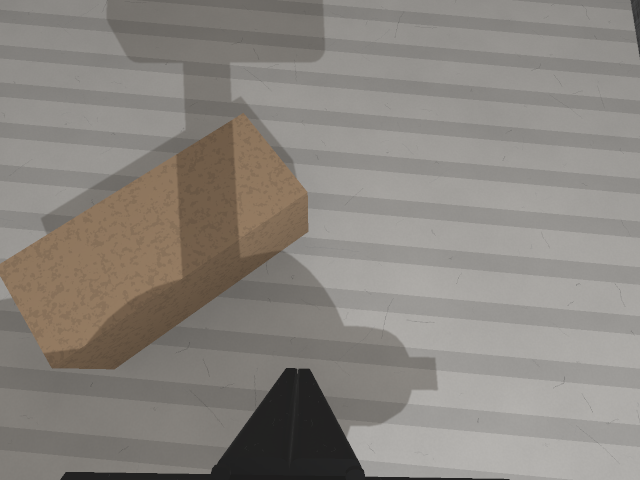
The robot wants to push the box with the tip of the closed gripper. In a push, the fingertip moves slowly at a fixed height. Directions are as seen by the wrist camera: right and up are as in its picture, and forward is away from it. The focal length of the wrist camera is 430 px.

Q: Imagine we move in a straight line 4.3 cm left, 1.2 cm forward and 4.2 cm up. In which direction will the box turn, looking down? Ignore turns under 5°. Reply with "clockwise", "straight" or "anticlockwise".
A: straight
